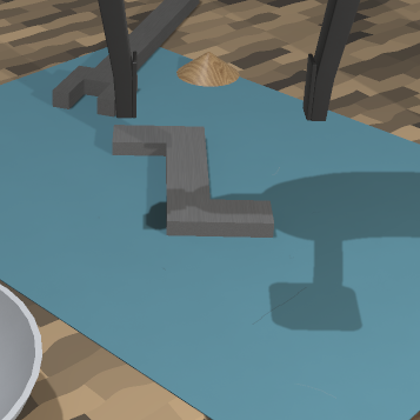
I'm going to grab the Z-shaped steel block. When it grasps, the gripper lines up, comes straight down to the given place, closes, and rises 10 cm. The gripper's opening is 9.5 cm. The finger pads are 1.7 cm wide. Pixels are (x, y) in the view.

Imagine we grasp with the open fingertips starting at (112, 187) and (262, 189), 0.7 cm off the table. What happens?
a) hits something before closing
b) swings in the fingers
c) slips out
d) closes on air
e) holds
e
